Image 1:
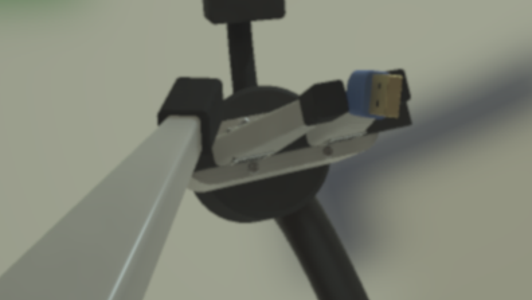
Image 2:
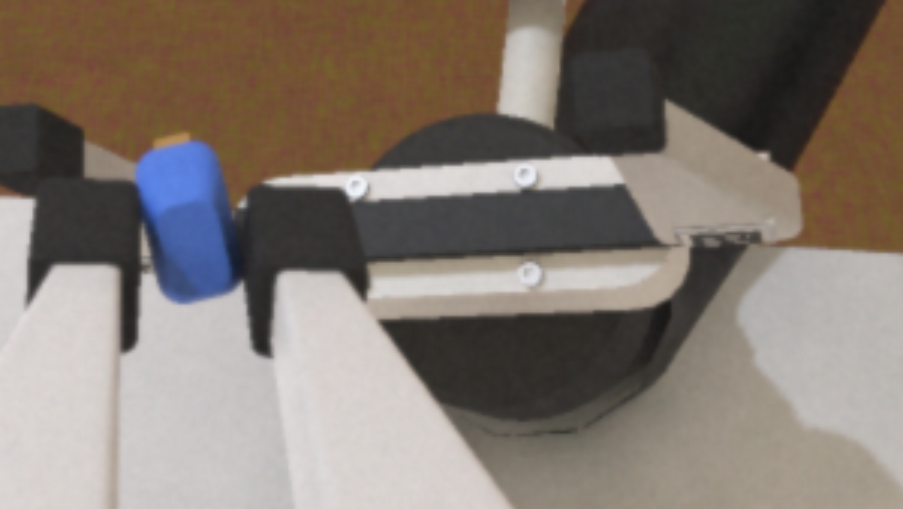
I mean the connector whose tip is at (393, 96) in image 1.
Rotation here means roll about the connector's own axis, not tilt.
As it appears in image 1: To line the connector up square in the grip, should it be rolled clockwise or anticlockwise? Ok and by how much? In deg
anticlockwise, 16°
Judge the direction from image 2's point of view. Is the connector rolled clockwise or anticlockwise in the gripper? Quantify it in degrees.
anticlockwise, 16°
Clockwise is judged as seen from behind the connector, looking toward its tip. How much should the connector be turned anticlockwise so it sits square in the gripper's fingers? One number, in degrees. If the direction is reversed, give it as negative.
-16
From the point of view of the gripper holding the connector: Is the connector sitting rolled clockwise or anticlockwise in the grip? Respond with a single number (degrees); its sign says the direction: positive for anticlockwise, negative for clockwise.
+16
